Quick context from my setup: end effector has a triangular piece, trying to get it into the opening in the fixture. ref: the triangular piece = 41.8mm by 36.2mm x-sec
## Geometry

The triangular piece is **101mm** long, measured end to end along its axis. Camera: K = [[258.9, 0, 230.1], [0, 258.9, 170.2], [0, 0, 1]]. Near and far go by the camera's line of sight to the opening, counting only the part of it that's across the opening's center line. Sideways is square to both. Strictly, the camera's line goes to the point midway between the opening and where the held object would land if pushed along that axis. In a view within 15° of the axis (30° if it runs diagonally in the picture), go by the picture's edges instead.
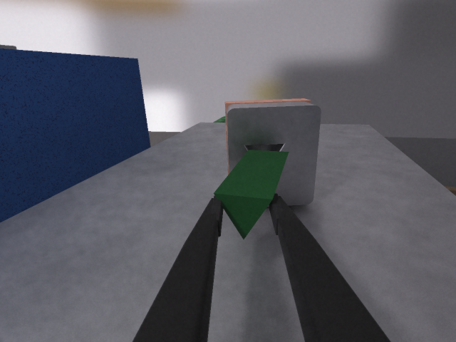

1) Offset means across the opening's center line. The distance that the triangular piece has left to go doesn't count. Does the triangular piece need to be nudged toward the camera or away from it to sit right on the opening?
Toward it
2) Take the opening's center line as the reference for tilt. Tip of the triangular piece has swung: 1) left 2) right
2
